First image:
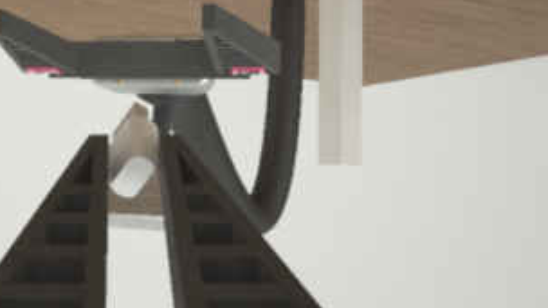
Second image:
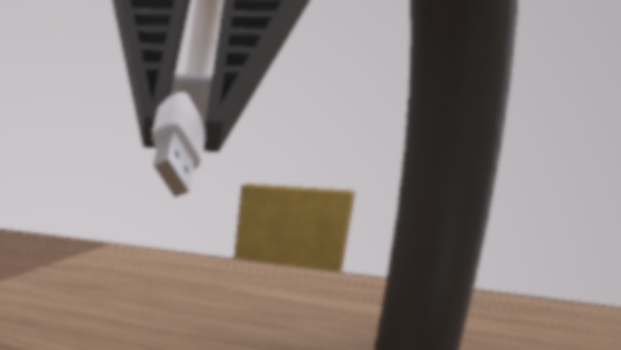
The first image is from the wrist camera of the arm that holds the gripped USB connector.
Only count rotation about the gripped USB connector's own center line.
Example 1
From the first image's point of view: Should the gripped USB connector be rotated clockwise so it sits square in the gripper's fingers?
No
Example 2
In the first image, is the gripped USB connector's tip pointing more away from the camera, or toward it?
Away
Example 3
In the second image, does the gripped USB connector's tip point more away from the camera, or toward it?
Toward
